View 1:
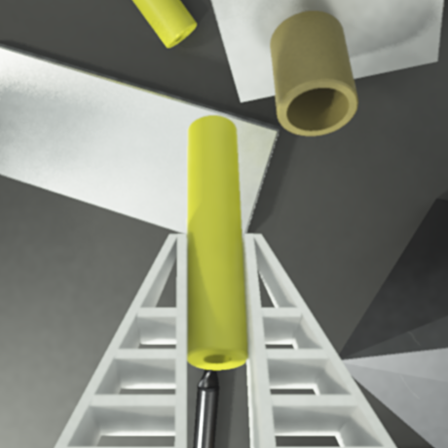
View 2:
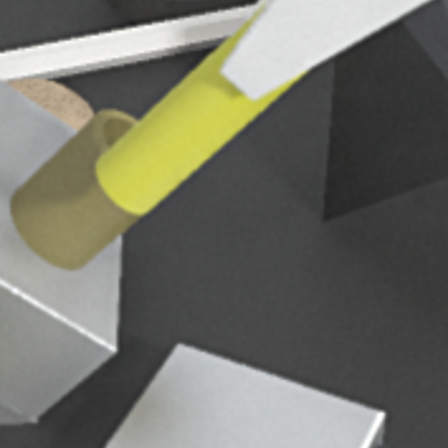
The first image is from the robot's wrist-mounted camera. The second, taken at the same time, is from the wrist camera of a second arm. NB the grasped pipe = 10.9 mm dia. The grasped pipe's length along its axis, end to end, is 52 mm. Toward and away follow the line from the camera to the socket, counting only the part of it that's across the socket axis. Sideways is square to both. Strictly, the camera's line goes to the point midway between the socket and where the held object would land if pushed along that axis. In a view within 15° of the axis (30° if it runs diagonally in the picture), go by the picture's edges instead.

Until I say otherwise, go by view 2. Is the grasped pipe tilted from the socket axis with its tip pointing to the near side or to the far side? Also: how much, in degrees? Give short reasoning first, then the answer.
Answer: If it were straight, the grasped pipe would be seen about 60° from end-on
It's seen about 60° from end-on
Its back end leans 60 - 60 = 0°
Final answer: 0°
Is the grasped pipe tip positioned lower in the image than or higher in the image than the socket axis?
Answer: lower
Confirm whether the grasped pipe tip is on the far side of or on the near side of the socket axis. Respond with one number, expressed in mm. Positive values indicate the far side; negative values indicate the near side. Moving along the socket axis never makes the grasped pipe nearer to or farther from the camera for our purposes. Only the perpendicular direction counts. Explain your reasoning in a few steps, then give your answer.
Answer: View 2: tip at [124, 184], socket at [135, 150]
View 1: tip at [212, 132], socket at [317, 110]
Let g be the gap along the axis, d the offset away from view 2's camera, and s the offset downward in view 2
s ≈ 2.8 mm
In view 2 it looks -4.7 mm out along the axis: 0.88 g + 0.48 d = -4.7
In view 1 it looks -22.6 mm across the axis (right is positive): 0.89 d - 0.45 s = -22.6
Solving: g = 7.7 mm, d = -24.0 mm
Final answer: -24.0
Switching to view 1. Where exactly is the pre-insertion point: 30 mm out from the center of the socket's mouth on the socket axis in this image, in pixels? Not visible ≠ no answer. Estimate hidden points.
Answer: [335, 221]
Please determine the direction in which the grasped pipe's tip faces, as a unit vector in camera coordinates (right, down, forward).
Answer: [0.01, -0.86, 0.52]
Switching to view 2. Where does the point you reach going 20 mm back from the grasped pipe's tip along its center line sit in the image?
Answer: [212, 104]
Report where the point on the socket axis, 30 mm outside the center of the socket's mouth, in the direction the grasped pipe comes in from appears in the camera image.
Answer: [256, 39]
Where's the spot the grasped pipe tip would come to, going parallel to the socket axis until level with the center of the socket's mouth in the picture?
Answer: [91, 213]
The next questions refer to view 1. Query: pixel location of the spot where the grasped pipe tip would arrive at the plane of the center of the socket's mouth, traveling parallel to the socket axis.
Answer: [211, 106]
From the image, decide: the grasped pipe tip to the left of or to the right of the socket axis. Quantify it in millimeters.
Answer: left, 23.4 mm
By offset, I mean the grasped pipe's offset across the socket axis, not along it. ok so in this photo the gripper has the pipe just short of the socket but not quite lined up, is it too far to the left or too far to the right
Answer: too far to the left
